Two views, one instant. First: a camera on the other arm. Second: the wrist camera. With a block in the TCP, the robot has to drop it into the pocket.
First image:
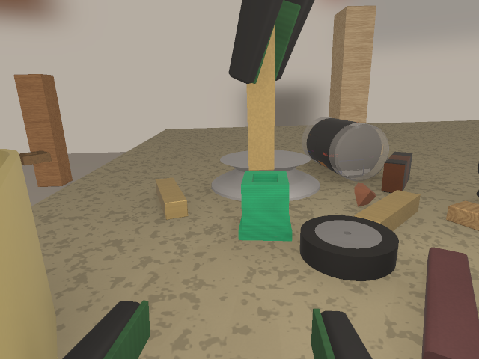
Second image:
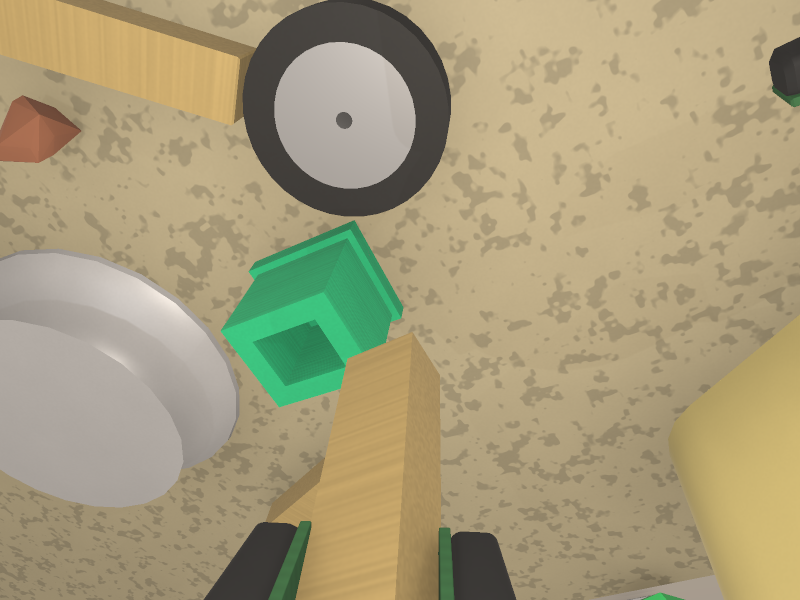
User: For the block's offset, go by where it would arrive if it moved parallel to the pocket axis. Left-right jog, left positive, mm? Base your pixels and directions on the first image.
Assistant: -2.2 mm
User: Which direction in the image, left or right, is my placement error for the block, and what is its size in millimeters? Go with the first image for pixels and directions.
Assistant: Left, 2.2 mm
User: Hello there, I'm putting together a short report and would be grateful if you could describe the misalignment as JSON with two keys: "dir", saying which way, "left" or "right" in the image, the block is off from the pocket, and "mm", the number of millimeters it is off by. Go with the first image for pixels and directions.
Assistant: {"dir": "left", "mm": 2.2}
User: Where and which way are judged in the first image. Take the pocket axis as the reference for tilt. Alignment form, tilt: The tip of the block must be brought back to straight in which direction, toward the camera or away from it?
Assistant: The tip must be brought back 3.8° toward the camera.
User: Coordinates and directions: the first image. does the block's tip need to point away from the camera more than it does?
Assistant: no
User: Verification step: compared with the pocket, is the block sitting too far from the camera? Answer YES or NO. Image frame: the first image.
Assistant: NO
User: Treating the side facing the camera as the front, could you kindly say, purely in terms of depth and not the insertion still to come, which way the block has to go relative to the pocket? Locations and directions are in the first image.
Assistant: Toward the back
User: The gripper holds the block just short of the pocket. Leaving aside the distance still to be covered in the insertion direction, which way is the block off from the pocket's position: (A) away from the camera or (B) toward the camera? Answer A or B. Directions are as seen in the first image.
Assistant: B
